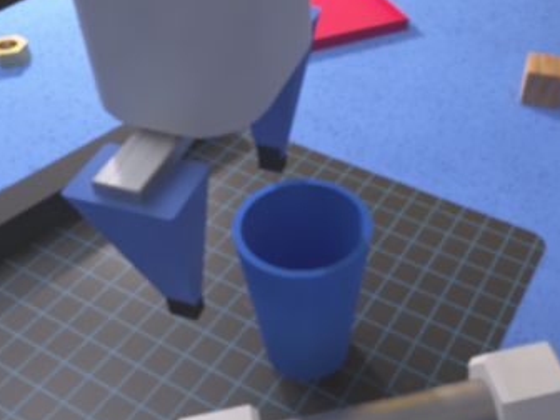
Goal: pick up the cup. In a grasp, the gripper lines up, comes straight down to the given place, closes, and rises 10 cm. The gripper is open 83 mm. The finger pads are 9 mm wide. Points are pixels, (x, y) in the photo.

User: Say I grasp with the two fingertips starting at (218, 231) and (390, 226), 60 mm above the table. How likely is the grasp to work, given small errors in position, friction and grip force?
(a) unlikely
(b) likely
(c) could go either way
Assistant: c
